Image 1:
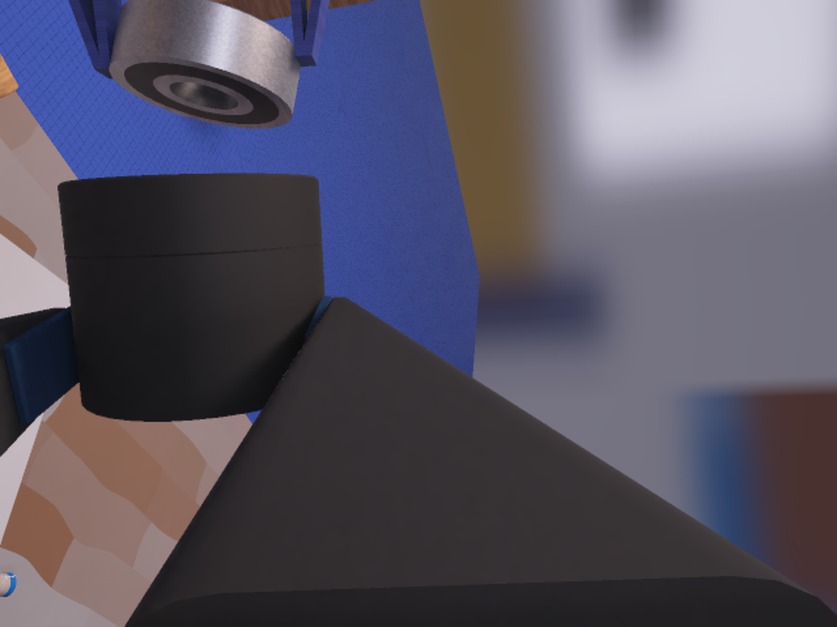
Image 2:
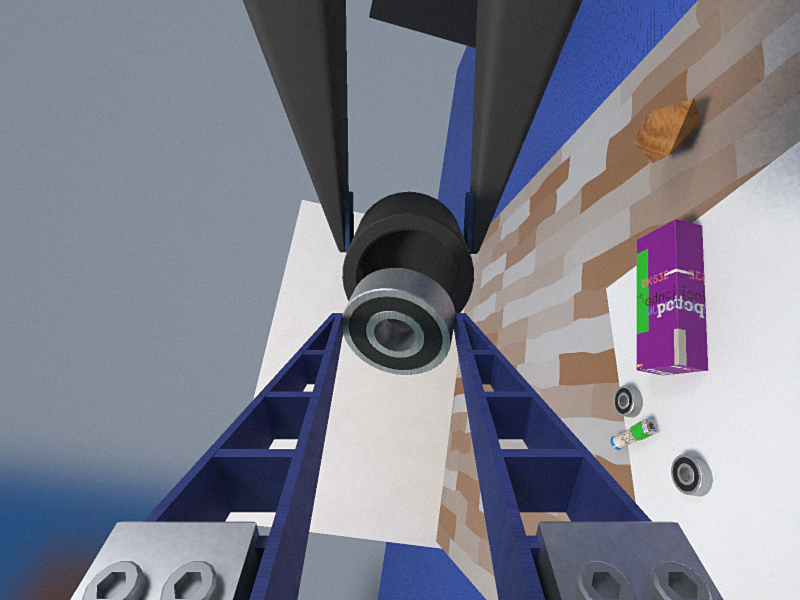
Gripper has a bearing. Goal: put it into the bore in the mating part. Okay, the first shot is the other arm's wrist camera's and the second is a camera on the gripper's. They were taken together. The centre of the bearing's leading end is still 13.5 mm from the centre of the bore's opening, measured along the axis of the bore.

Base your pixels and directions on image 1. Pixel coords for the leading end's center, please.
(204, 96)

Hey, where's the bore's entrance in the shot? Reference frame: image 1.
(194, 181)

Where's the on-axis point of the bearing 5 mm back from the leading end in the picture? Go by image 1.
(209, 66)

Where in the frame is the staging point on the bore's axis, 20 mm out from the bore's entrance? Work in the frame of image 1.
(183, 47)

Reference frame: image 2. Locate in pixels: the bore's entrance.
(408, 279)

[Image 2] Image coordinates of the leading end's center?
(402, 312)

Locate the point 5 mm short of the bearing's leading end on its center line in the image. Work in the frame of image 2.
(398, 324)

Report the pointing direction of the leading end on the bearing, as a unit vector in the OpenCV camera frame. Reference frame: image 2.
[0.21, -0.58, 0.78]

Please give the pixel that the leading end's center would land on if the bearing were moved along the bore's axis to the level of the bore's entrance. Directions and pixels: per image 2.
(403, 292)

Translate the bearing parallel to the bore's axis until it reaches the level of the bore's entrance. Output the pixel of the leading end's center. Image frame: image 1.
(210, 182)

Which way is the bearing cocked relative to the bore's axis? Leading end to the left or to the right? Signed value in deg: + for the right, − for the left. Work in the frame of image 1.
-14

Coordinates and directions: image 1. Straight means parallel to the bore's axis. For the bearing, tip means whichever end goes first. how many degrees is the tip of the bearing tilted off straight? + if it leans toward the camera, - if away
+9°

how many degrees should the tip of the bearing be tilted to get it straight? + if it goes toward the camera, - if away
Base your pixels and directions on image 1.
-9°

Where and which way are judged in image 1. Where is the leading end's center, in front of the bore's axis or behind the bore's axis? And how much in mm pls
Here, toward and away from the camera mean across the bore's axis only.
3.7 mm behind

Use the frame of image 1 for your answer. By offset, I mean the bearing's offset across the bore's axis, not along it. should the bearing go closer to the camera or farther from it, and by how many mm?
closer to the camera, 3.7 mm
